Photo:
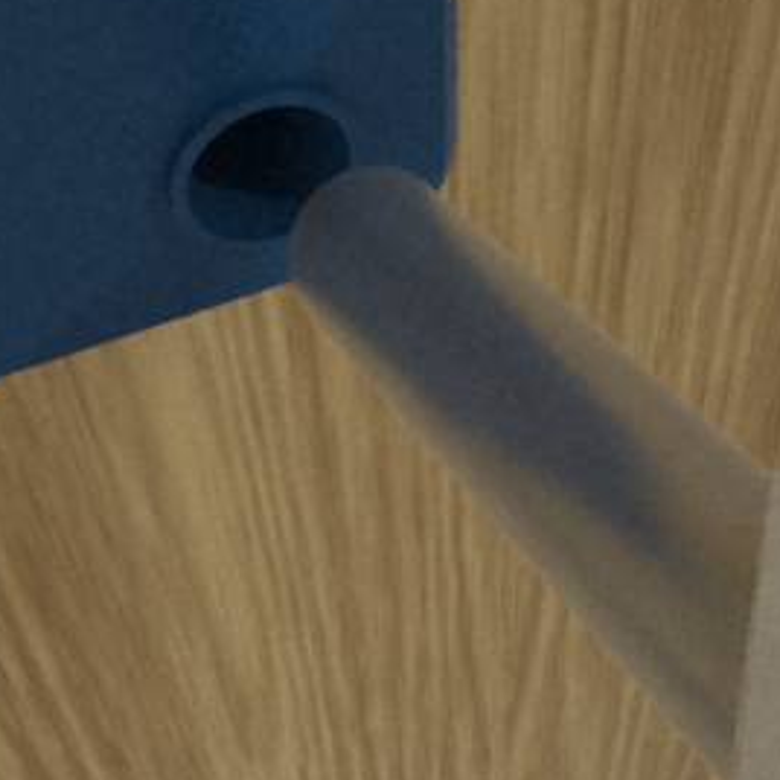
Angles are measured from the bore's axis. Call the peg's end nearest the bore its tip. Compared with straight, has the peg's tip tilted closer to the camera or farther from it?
Farther from the camera.

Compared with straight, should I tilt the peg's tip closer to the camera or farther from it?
Closer to the camera.

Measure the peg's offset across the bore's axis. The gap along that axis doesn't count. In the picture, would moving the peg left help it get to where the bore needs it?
Yes

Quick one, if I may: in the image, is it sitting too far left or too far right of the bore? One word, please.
right
